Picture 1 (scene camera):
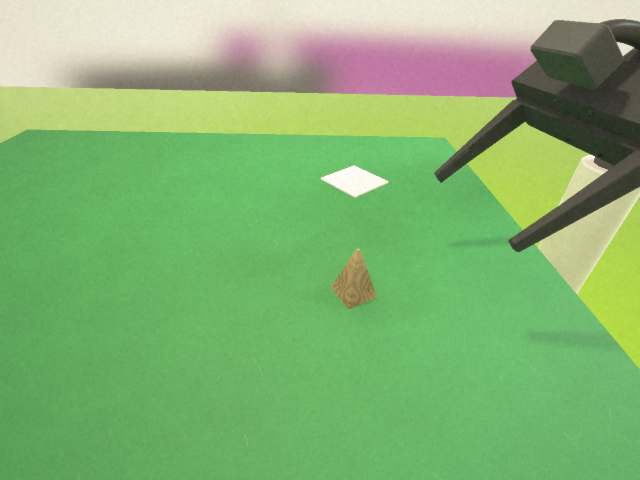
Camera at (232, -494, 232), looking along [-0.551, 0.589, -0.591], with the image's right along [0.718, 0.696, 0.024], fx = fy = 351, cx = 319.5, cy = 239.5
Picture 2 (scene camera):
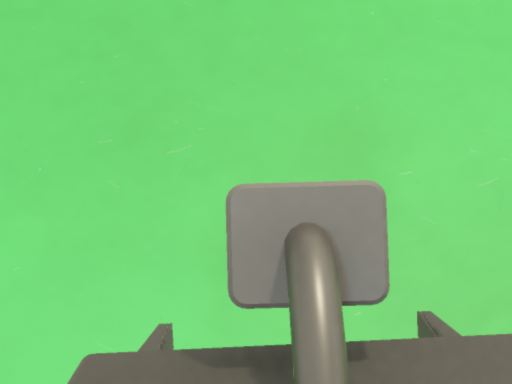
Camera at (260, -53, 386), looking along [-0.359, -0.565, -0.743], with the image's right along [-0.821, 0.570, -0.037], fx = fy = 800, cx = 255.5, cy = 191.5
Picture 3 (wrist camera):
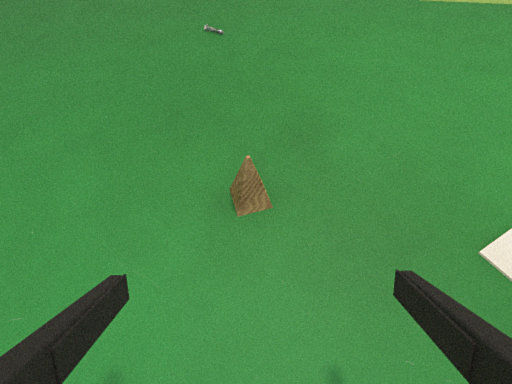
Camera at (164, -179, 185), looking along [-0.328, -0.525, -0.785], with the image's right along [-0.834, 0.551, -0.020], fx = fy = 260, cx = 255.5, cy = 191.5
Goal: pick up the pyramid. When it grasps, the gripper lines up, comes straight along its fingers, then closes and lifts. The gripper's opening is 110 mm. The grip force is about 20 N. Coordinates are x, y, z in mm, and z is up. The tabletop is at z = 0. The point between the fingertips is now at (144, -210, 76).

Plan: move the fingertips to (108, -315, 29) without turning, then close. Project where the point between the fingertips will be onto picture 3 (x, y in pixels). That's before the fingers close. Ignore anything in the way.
(224, 172)

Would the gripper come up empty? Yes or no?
No
